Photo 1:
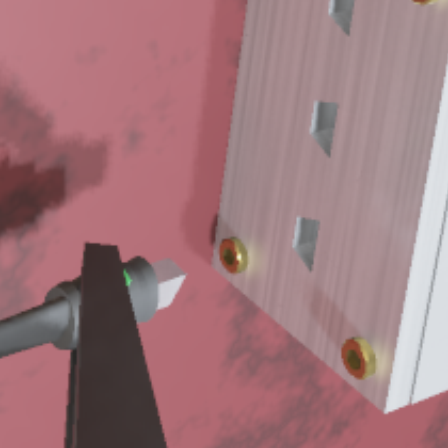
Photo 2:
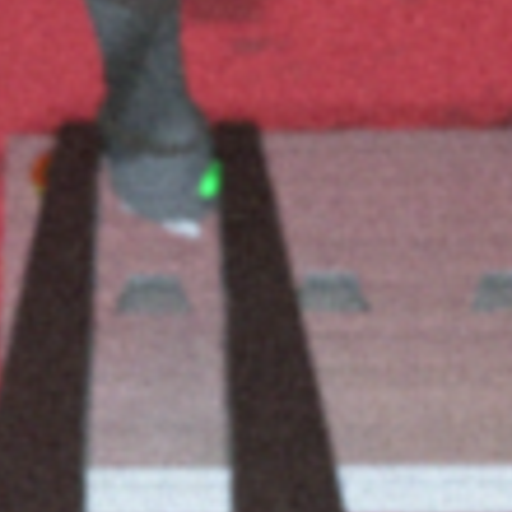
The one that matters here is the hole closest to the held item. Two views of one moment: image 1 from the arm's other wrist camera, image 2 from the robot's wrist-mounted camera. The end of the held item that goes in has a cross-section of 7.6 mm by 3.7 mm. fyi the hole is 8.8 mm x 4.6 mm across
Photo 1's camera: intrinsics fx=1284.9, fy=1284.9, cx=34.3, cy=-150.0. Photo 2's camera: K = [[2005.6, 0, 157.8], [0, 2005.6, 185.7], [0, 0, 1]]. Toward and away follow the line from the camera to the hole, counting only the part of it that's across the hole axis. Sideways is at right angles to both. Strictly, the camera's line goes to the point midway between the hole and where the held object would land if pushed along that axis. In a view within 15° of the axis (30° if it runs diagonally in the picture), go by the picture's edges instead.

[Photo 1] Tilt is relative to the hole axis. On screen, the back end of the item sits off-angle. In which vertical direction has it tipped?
Down
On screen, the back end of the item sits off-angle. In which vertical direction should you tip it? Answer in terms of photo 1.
Up
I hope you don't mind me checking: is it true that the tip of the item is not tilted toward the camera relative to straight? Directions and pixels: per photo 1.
No
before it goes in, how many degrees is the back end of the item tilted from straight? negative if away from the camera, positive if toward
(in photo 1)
-2°
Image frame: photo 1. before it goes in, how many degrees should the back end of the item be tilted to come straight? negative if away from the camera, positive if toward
+2°
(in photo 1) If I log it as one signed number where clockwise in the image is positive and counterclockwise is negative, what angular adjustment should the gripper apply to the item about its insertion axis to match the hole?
-24°
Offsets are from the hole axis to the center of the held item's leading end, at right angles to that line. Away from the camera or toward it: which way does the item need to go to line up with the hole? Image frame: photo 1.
away
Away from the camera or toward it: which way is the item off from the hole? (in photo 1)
toward
